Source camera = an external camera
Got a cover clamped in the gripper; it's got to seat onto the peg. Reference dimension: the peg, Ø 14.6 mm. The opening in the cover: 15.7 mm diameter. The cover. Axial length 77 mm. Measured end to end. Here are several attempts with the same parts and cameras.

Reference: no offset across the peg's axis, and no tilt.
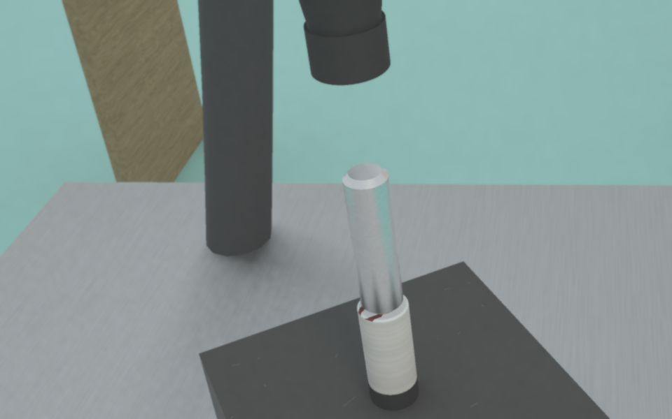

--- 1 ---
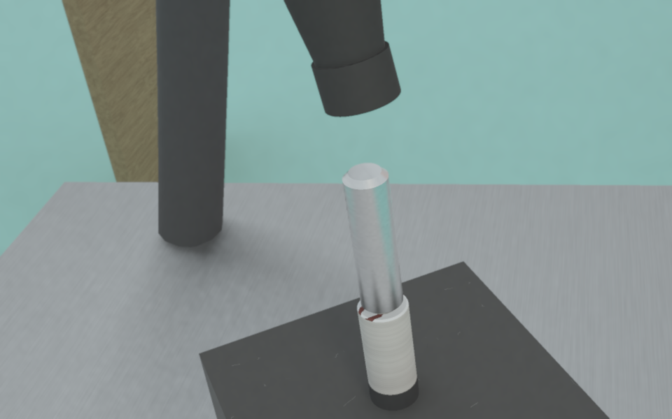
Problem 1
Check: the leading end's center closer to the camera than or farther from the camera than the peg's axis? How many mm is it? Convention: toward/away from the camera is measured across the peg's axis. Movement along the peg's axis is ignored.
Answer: Closer, 2 mm

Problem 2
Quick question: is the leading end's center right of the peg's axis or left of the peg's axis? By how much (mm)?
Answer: Right, 2 mm
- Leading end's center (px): (362, 101)
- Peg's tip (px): (364, 171)
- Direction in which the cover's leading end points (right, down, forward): [0.27, 0.88, 0.40]

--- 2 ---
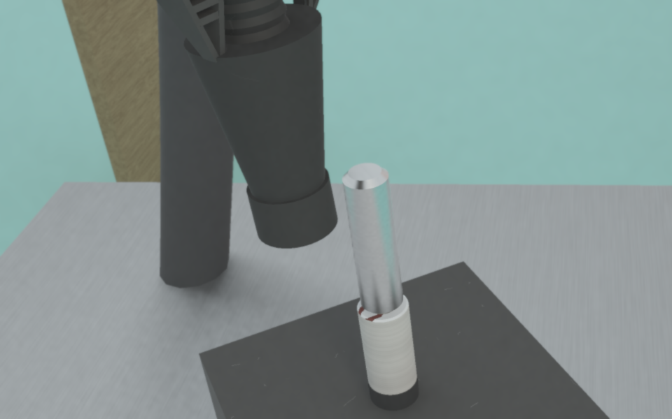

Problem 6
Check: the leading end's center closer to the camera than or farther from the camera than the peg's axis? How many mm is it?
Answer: Closer, 27 mm

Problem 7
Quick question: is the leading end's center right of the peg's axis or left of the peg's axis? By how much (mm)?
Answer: Left, 22 mm
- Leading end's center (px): (297, 226)
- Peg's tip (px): (364, 171)
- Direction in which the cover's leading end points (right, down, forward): [0.17, 0.84, 0.51]
